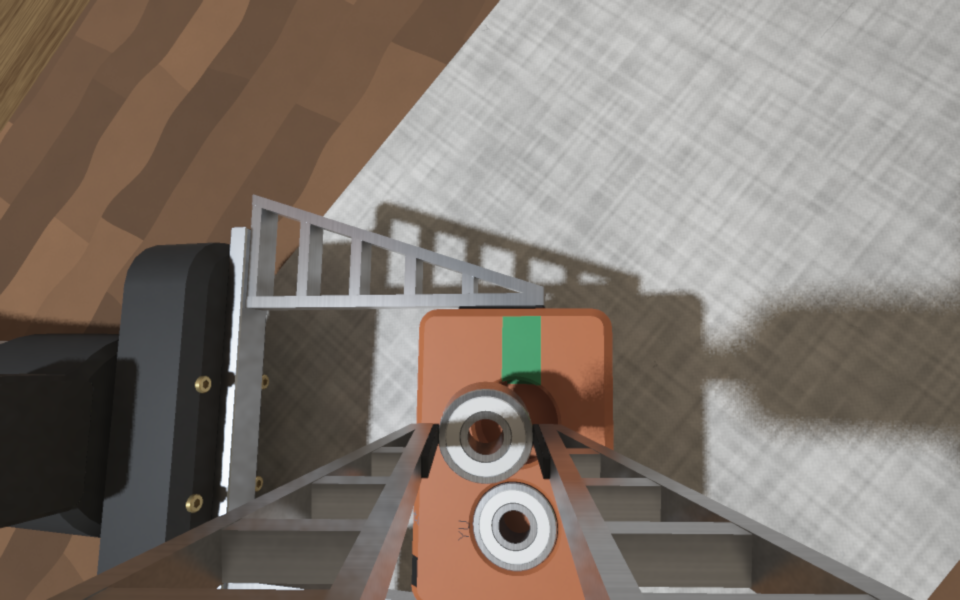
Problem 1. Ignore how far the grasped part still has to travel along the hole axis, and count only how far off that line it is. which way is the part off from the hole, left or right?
left
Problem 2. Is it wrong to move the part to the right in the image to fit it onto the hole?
No
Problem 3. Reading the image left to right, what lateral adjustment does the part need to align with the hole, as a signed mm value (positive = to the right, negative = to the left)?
+6 mm
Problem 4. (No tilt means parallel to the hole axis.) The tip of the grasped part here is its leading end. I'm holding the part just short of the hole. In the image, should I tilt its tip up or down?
Down
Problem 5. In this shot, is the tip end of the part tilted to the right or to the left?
It's tilted to the left.
